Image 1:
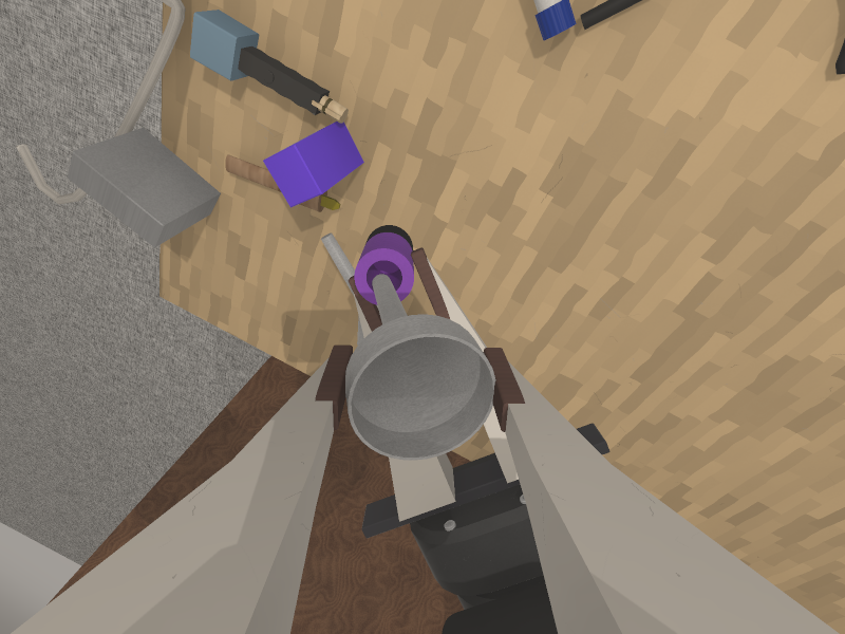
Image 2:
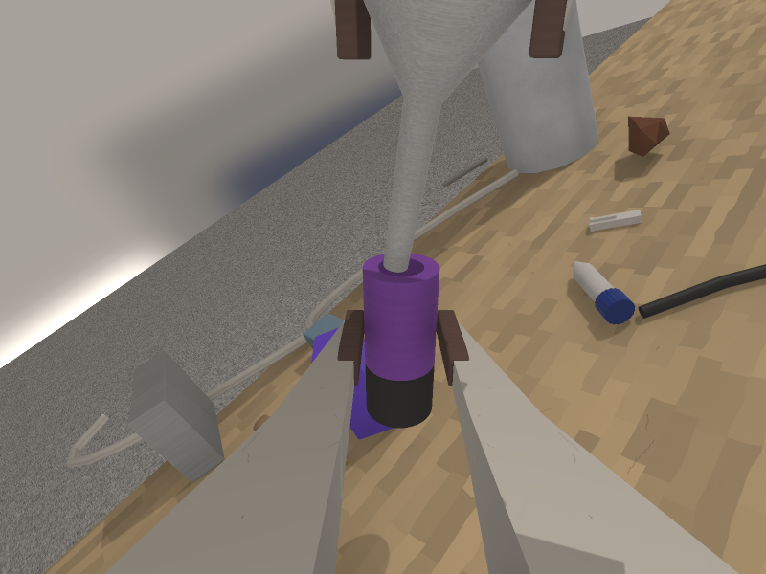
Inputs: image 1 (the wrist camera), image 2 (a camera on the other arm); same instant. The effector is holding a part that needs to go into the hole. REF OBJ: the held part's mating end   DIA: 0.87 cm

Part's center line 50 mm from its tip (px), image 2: (427, 71)
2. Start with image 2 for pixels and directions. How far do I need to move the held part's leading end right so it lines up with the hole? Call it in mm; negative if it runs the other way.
+1.6
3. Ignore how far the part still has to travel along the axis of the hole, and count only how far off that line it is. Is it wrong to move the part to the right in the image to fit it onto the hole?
No
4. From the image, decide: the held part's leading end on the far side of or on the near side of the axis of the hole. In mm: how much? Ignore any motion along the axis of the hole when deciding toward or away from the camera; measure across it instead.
Near side, 1.2 mm
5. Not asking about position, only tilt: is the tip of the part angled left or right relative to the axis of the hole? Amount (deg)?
Left, 7.6°
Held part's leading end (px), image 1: (381, 282)
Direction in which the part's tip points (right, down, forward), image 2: [-0.13, 0.80, 0.58]
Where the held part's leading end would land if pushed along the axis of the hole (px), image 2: (395, 268)
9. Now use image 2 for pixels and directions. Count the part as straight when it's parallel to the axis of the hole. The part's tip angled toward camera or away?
away
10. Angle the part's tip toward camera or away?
toward
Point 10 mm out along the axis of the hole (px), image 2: (401, 233)
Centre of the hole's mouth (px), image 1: (384, 277)
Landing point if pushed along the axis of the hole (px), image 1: (381, 282)
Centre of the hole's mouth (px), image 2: (401, 266)
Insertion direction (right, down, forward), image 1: [-0.04, -0.35, 0.93]
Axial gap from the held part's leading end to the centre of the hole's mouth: 0.9 mm
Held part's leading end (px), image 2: (395, 265)
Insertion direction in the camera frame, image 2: [0.00, 0.89, 0.45]
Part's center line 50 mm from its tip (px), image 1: (405, 348)
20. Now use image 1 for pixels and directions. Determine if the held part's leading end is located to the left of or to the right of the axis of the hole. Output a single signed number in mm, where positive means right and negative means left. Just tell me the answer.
-0.7
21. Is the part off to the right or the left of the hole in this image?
The left
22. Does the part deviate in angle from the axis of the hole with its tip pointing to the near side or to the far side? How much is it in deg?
Near side, 3.5°
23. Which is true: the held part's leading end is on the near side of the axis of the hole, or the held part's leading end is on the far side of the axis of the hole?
Far side
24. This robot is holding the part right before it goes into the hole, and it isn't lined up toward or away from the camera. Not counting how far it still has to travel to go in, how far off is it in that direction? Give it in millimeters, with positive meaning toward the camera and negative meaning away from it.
-1.8 mm
